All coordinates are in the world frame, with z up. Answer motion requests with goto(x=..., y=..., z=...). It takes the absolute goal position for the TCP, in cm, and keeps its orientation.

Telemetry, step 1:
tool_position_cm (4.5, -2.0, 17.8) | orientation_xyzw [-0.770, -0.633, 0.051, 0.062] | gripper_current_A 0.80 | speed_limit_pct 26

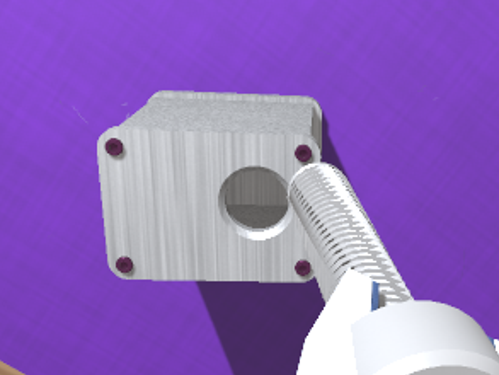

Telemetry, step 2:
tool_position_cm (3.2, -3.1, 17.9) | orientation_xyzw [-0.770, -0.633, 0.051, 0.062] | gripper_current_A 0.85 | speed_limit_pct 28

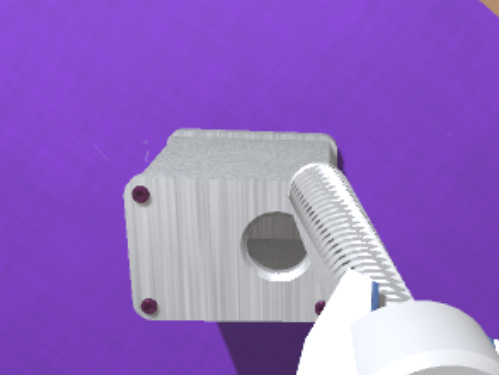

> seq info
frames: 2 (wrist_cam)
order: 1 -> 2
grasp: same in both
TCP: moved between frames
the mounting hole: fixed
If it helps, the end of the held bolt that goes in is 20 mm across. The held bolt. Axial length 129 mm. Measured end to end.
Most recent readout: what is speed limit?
28%
